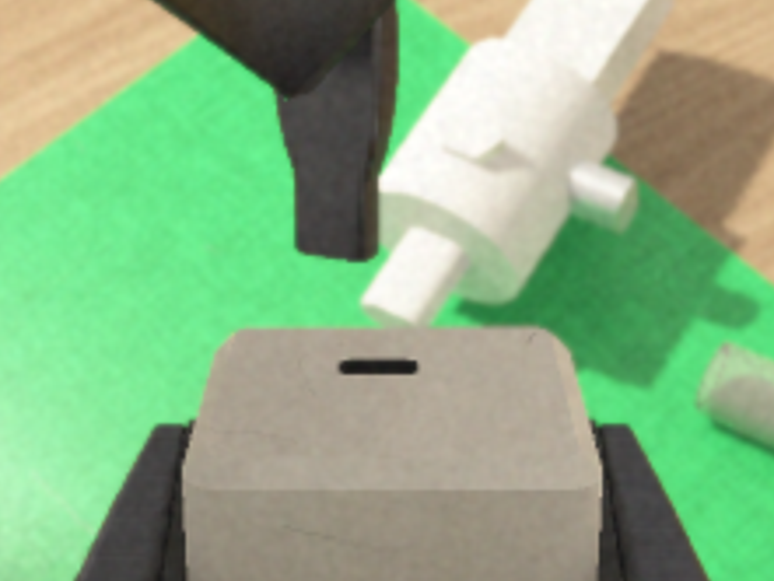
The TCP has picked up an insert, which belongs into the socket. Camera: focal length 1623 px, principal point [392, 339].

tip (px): [337, 253]
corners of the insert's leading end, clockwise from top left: [290, 253], [310, 242], [384, 253], [365, 265]
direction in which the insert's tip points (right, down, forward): [0.00, 0.93, 0.36]
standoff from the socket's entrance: 12 mm
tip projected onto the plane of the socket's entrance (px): [339, 393]
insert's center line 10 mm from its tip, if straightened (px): [335, 125]
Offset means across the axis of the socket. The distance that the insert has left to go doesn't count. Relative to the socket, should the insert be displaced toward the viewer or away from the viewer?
Away from the viewer
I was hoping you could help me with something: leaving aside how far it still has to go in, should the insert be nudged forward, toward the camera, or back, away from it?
back
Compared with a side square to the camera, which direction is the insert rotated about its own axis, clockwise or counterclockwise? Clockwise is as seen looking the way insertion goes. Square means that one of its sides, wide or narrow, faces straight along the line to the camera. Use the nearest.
clockwise
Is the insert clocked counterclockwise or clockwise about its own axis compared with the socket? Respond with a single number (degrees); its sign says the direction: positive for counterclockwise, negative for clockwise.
-26.4
